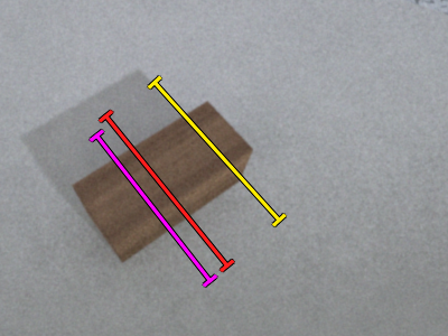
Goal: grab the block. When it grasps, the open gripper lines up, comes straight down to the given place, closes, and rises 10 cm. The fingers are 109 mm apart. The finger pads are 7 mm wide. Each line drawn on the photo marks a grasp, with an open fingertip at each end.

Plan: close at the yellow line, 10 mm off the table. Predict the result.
It's held firmly, and lifts cleanly.
